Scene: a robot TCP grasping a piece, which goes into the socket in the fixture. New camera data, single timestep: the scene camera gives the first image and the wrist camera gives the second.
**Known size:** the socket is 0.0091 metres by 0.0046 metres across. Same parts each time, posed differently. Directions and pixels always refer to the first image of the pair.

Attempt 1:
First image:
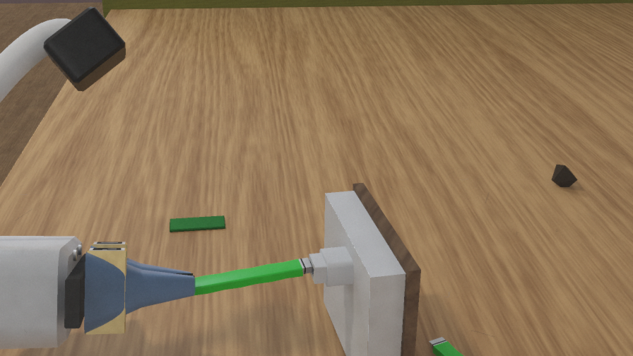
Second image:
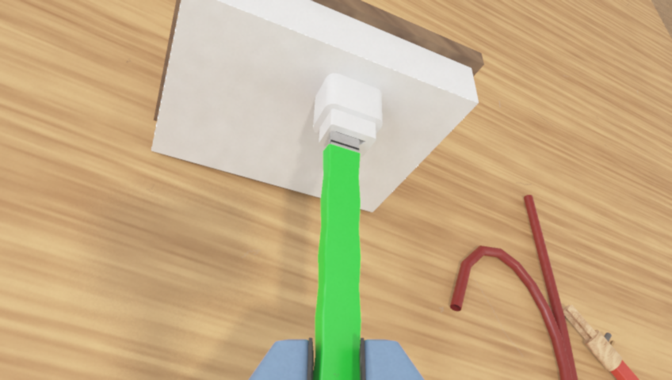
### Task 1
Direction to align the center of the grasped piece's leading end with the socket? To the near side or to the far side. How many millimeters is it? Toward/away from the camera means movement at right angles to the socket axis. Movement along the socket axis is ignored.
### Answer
1.3 mm to the near side
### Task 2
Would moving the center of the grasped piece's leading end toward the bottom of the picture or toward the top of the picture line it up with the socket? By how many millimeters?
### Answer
1.7 mm down

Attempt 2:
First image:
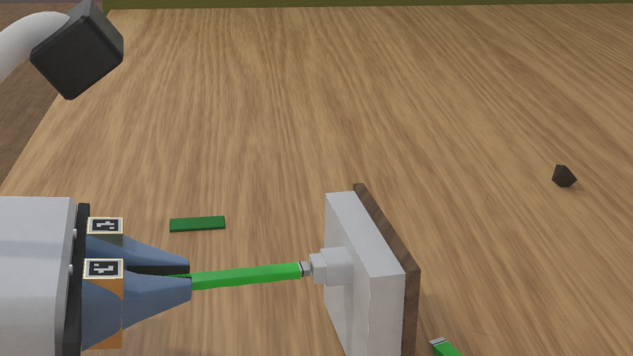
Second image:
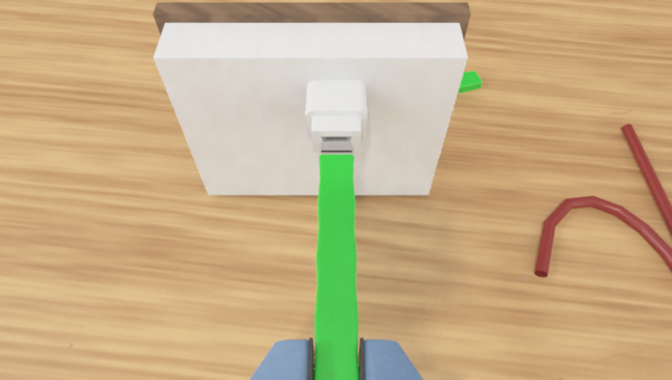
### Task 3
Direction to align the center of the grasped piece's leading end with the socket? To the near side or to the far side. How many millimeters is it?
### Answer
0.0 mm
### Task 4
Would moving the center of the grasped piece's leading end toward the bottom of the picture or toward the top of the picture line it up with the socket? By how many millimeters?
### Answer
0.0 mm

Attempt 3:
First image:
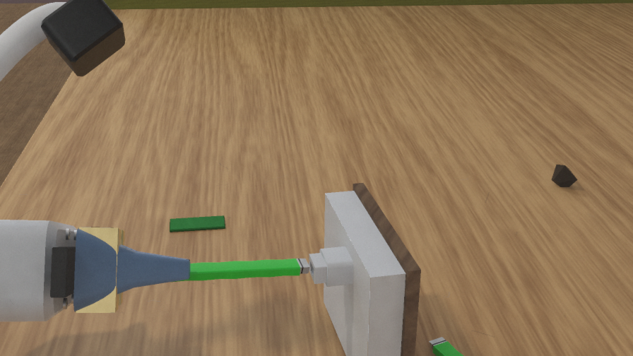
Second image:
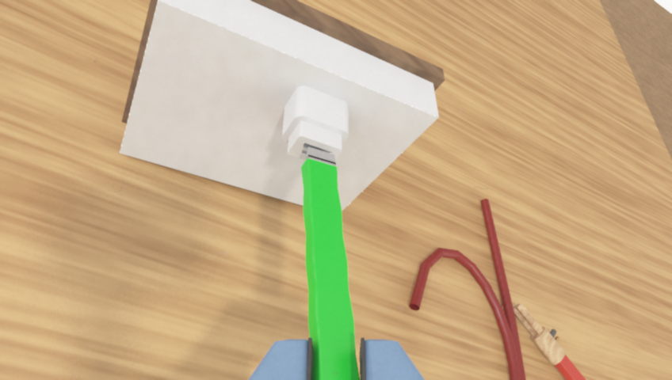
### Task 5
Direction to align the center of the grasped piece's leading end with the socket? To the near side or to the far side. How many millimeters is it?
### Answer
1.2 mm to the far side
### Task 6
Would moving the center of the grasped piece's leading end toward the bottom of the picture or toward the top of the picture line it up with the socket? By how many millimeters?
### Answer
1.4 mm down

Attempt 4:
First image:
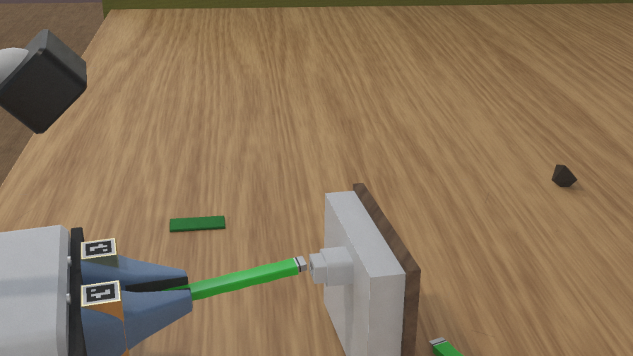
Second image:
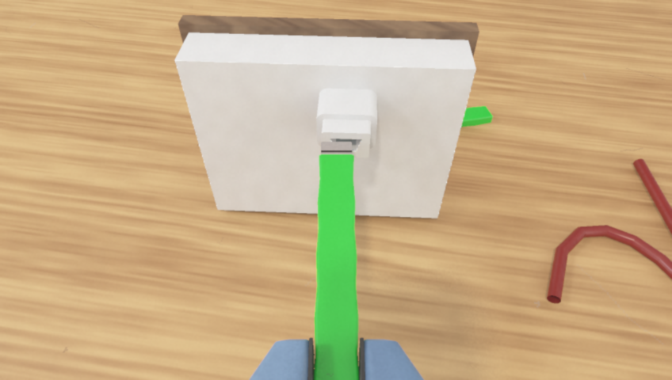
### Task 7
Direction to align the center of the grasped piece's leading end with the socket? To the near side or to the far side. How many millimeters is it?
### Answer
1.3 mm to the near side
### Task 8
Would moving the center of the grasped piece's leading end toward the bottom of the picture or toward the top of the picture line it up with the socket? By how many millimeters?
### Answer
2.9 mm down
